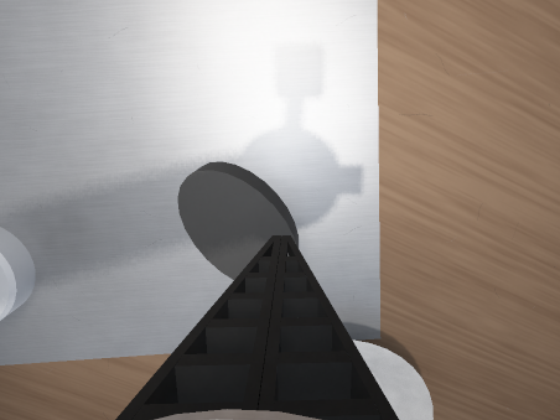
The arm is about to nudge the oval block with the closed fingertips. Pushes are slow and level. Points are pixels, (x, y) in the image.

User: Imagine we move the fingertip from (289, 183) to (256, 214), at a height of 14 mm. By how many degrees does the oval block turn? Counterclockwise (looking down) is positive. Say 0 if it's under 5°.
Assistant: 0
